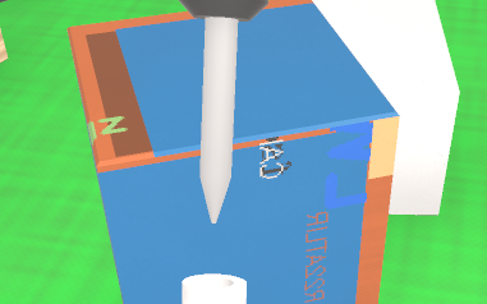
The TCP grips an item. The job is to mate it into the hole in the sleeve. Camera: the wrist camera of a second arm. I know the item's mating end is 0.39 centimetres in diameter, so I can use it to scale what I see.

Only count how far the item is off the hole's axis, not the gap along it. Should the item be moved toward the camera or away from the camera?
toward the camera
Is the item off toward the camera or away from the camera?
away from the camera
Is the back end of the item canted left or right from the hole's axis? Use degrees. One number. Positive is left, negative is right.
-1
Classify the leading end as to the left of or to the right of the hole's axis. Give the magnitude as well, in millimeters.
0 mm
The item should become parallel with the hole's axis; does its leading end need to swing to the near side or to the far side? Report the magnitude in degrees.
2° to the far side
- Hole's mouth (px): (214, 282)
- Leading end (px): (213, 222)
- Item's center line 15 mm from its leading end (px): (218, 100)
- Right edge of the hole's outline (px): (233, 282)
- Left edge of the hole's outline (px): (195, 281)
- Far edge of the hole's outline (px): (214, 277)
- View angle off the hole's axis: 74°
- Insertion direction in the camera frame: [-0.04, 0.96, 0.26]
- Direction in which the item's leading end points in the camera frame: [-0.06, 0.97, 0.24]
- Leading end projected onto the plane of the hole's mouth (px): (212, 272)
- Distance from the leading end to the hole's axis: 5 mm
